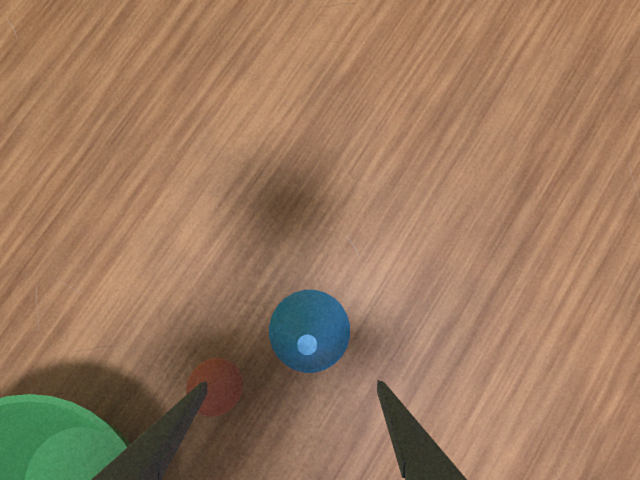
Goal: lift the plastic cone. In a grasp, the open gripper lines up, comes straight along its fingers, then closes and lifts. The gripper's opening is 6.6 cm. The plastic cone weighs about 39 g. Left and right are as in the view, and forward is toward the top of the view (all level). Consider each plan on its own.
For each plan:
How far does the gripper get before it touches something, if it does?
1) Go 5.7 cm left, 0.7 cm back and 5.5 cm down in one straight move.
All the way
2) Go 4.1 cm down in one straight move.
All the way
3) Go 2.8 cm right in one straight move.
All the way
